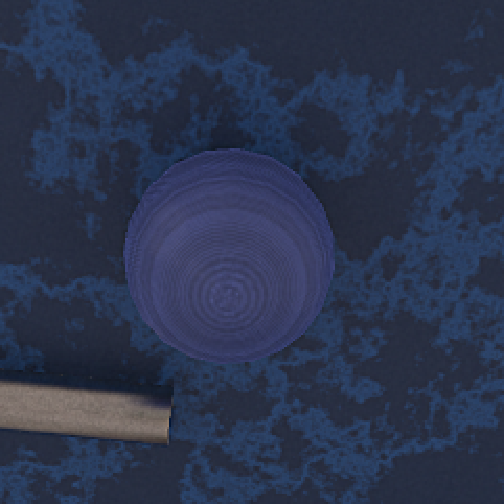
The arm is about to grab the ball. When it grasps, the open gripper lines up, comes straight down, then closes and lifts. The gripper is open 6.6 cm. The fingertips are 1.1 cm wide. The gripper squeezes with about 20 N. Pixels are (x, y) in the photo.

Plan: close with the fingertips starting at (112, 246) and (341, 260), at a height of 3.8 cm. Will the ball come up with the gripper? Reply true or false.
true
